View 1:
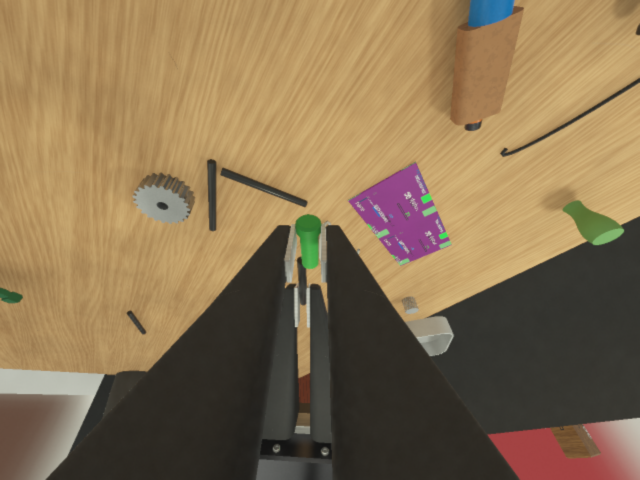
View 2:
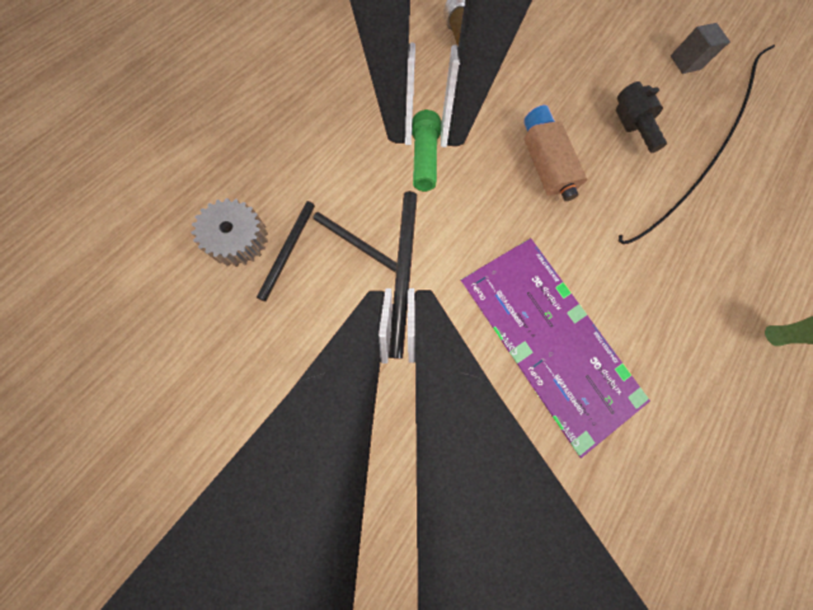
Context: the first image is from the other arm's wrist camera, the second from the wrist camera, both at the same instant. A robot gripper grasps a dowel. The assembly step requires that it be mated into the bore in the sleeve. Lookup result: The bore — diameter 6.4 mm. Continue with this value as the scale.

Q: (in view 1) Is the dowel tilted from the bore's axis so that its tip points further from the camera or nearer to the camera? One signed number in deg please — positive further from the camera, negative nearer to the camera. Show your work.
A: Tip at (301, 260)
50 mm back along its center line: (303, 294)
If it were straight, that would be at (305, 302)
The difference has a component of 8.2 px further from the camera
At about 1.2 px/mm, that's 8.2 / 1.2 = 6.8 mm
Its back end leans asin(6.8 / 50) = 8° that way, so its tip points nearer to the camera
Answer: -8
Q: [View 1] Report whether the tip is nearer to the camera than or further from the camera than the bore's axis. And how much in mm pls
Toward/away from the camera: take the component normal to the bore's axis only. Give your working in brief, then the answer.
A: View 1: tip at (301, 260), bore at (310, 262)
View 2: tip at (410, 194), bore at (424, 184)
Let g be the gap along the axis, d the offset away from view 1's camera, and s the offset to the right in view 1
s ≈ -5.0 mm
In view 1 it looks -1.8 mm out along the axis: 0.62 g - 0.79 d - 0.02 s = -1.8
In view 2 it looks 3.5 mm out along the axis: 0.79 g + 0.6 d + 0.1 s = 3.5
Solving: g = 2.0 mm, d = 4.0 mm
Answer: further, 4.0 mm
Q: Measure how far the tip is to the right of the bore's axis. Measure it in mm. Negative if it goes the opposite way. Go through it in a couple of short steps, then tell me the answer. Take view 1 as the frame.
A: Tip at (301, 260), bore at (310, 262)
Gap along the axis ≈ 2.0 mm
Pushed straight in, it lands at (301, 258)
Its miss has a component of 8.6 px to the left
Scale that way ≈ 1.75 px/mm
Offset = 8.6 / 1.75 = 4.9 mm
Answer: -4.9
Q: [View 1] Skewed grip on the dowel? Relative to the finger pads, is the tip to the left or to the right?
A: right
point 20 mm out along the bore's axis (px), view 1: (311, 282)
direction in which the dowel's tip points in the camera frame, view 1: [0.04, -0.59, -0.81]
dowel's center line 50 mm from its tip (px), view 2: (399, 317)
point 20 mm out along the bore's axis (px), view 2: (423, 230)
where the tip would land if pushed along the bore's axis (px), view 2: (410, 189)
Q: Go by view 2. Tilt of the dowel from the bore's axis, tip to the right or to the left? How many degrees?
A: right, 3°
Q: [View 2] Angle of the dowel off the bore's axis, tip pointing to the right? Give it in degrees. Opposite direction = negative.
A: 3
